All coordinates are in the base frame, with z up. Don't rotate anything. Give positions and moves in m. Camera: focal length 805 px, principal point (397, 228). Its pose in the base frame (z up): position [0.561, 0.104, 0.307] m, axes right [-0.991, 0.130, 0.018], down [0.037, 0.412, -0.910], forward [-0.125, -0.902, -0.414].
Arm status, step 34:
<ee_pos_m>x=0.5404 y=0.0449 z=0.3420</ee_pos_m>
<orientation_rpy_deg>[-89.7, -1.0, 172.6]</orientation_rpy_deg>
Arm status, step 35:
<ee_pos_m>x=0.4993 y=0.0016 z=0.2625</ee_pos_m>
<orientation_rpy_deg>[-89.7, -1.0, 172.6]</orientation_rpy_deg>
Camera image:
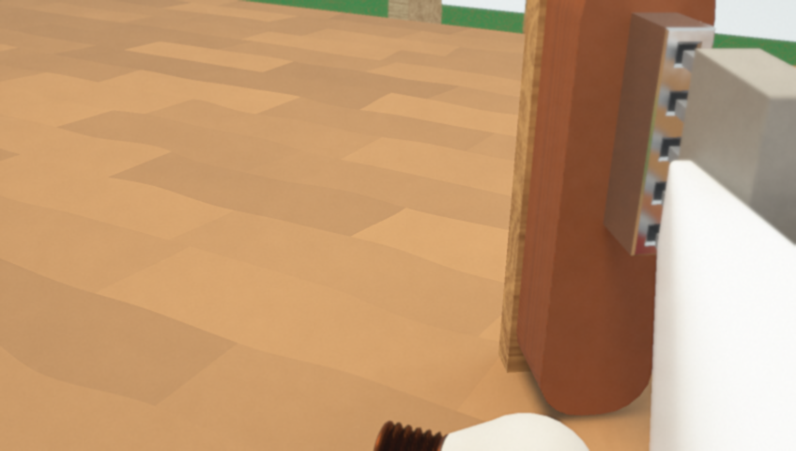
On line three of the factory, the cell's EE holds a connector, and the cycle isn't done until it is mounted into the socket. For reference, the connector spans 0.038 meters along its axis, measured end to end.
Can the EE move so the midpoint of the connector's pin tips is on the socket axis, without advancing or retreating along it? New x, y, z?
x=0.4991 y=0.0016 z=0.2627

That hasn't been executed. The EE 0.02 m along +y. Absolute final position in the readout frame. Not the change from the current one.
x=0.4993 y=0.0216 z=0.2625
